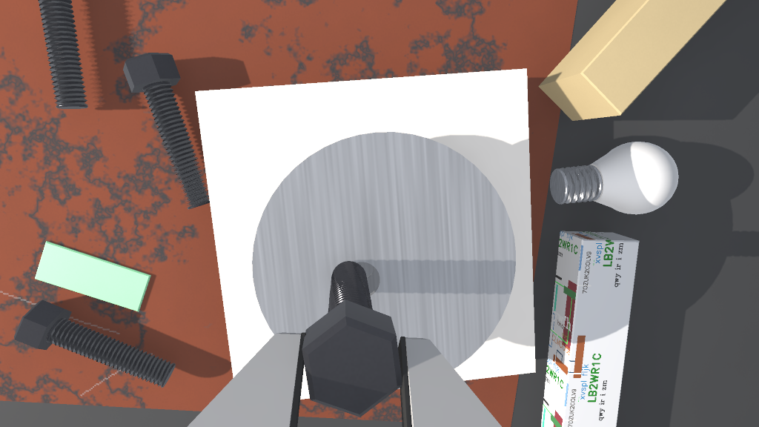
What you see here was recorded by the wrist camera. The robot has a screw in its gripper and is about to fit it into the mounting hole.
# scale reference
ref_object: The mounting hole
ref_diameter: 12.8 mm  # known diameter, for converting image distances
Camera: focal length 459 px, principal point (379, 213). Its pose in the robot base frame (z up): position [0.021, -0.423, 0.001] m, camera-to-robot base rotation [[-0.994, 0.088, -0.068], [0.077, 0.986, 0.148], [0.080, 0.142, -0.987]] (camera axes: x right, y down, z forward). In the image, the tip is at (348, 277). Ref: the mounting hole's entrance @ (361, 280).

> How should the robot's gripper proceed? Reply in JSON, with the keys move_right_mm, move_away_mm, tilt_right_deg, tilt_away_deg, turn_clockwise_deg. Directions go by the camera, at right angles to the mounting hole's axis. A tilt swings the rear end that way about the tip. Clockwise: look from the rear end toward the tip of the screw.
{"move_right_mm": 4.1, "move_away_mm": 1.9, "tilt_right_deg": 0, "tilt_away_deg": 0, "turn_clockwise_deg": 0}
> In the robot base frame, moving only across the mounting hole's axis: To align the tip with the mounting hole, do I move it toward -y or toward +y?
+y
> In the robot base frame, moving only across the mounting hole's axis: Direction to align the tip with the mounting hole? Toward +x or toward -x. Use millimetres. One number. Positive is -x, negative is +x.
4.1
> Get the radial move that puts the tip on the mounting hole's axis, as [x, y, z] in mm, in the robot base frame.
[-4.1, 1.9, 0.0]
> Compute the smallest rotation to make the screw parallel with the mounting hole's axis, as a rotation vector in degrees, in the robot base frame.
[0, 0, 0]
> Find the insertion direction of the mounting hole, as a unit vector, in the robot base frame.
[0.00, 0.00, -1.00]
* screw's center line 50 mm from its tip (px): (351, 338)
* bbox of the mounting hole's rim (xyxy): [342, 262, 379, 298]
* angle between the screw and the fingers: 34 degrees
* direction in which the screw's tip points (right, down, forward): [-0.08, -0.14, 0.99]
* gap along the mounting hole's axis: 1.6 mm
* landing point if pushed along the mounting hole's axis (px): (348, 276)
